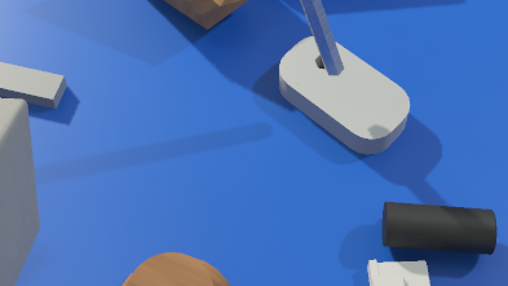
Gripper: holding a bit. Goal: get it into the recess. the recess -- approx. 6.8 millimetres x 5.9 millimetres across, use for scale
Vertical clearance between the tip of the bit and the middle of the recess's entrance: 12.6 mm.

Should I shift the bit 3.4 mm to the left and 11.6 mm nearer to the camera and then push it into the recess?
Not yet. That move goes the wrong way. Swing the bit's rear end 17 deg to the right, pivoting on its tip. Turn it 2 deg clockwise, as seen from its rear end. Shift the bit 3.4 mm to the left and 11.6 mm further from the camera. Then slide it straight in.
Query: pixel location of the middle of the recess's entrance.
(324, 61)
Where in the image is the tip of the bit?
(335, 69)
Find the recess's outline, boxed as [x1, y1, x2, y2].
[314, 53, 334, 69]
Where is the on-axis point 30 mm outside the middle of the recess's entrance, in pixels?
(331, 2)
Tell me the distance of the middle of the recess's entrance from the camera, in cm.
27.5 cm
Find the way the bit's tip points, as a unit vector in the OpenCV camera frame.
[0.30, 0.65, 0.70]
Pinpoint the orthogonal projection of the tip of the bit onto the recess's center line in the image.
(327, 38)
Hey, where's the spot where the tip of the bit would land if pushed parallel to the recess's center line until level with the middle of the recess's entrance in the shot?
(332, 92)
